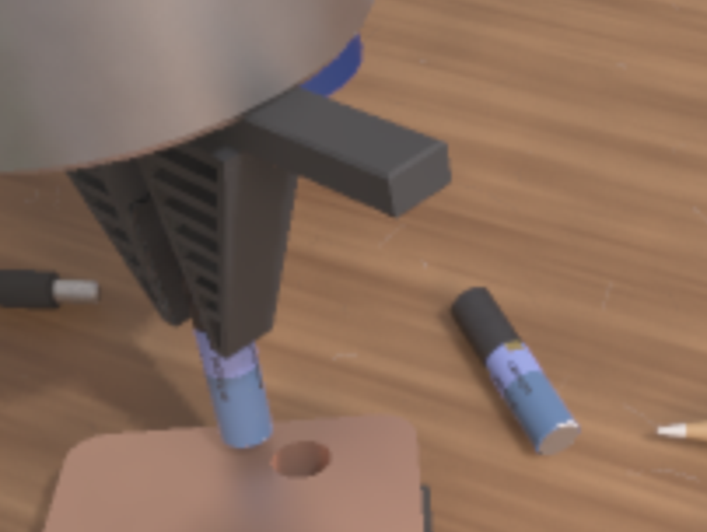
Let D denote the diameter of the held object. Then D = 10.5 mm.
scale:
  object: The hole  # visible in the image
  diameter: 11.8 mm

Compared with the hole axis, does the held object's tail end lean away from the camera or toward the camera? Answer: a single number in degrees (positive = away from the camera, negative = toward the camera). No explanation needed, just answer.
2.8
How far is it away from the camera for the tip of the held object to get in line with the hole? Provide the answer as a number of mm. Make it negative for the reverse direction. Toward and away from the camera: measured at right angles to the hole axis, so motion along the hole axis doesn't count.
-7.1
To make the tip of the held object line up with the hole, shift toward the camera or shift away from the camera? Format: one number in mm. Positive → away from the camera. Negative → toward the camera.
-7.1
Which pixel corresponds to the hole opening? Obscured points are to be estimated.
(301, 459)
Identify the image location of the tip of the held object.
(247, 433)
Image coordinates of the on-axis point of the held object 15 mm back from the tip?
(232, 367)
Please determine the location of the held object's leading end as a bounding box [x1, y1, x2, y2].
[221, 419, 272, 448]
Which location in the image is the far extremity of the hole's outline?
(298, 441)
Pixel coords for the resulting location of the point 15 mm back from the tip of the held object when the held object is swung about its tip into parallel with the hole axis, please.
(234, 369)
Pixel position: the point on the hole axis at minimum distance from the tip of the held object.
(299, 446)
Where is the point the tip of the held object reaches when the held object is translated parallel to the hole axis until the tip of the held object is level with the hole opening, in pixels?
(249, 446)
